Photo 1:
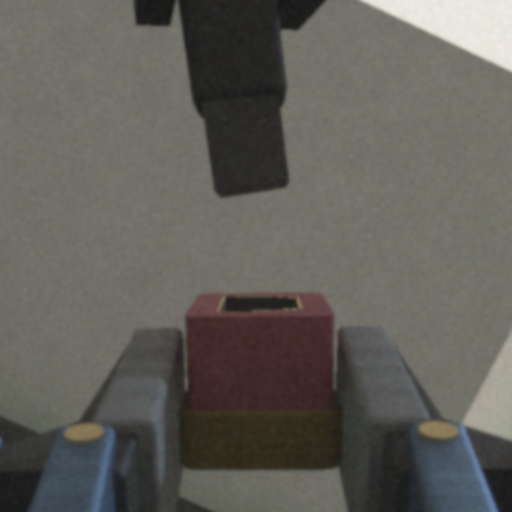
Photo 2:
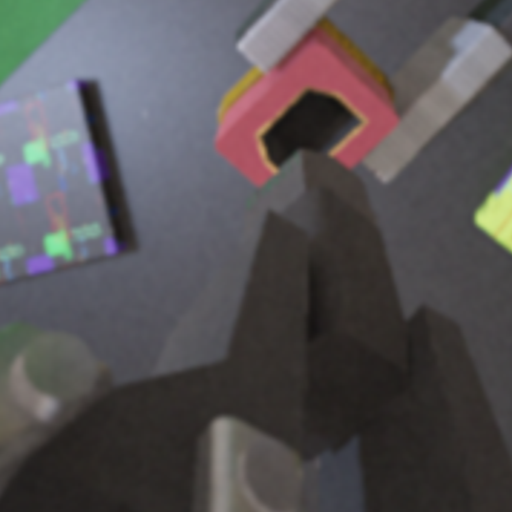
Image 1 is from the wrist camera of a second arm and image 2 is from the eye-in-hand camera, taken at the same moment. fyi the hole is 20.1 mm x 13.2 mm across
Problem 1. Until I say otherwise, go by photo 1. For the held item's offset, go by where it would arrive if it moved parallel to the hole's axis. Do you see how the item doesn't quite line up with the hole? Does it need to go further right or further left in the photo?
It needs to go further right.
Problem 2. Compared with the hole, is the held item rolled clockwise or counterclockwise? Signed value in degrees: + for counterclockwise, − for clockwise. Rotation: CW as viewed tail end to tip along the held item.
1
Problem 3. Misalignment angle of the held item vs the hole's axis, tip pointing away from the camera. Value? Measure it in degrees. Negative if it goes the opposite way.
-3
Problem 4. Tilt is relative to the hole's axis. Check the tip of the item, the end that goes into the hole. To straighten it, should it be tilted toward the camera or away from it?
Away from it
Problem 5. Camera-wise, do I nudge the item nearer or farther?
nearer
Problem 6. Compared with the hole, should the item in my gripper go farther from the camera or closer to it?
It should go closer to the camera.
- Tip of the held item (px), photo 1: [252, 190]
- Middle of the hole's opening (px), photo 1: [260, 303]
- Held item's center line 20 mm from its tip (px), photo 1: [236, 70]
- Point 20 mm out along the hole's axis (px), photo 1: [259, 186]
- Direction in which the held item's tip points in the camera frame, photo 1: [0.14, 0.97, 0.18]
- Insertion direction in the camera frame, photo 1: [0.01, 0.97, 0.23]
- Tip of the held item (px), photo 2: [298, 194]
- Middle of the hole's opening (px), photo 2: [306, 133]
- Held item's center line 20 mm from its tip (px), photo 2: [306, 277]
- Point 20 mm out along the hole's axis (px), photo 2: [307, 179]
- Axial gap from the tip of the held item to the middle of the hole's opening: 19.3 mm
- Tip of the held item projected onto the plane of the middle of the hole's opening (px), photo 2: [299, 147]
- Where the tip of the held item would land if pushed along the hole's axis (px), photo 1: [253, 300]
